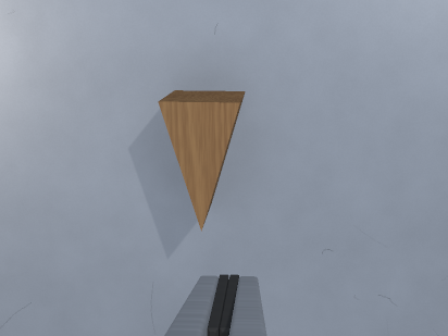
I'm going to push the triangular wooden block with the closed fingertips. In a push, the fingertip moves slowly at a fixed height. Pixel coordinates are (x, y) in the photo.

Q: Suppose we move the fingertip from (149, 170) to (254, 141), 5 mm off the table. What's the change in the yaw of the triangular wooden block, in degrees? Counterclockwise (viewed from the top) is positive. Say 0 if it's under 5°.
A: 71
